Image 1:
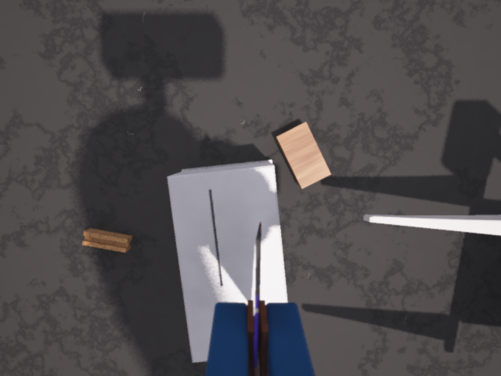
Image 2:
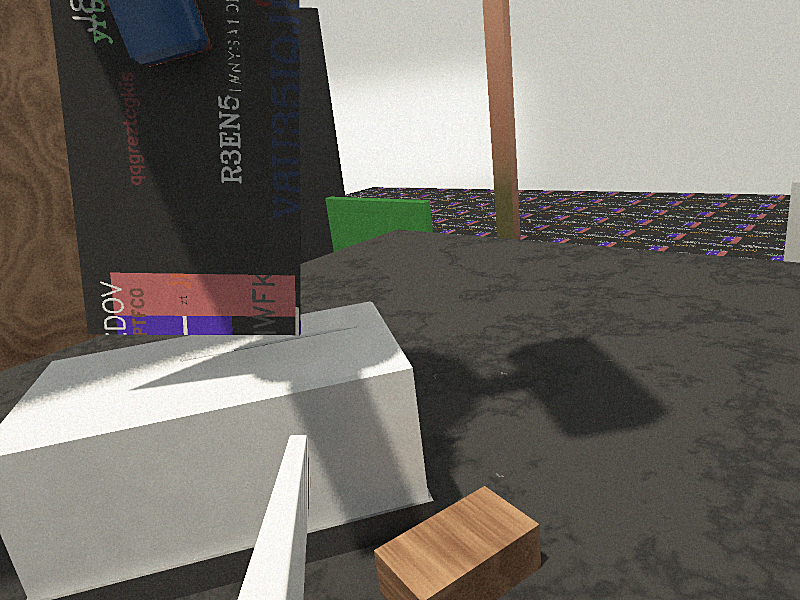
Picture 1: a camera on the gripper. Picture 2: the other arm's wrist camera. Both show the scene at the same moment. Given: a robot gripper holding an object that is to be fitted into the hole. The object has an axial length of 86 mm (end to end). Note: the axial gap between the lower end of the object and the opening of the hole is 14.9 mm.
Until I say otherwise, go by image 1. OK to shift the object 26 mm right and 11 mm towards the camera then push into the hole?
No. That move goes the wrong way. Swing the object's tail end 3° right and 9° away from the camera, pivoting on its tip. Twist it 7° counterclockwise, as seen from its tail end. Shift the object 26 mm left and 11 mm towards the camera. Then guide it straight in.
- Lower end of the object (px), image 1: [259, 275]
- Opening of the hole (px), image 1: [215, 238]
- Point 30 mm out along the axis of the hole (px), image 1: [208, 256]
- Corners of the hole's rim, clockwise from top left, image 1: [208, 191], [211, 191], [222, 284], [220, 284]
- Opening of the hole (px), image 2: [271, 342]
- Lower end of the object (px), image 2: [197, 334]
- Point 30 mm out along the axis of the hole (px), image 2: [252, 250]
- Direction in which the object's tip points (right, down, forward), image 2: [-0.05, 0.96, 0.28]
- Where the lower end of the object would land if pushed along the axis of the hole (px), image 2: [209, 384]
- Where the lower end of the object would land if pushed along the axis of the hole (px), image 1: [259, 265]
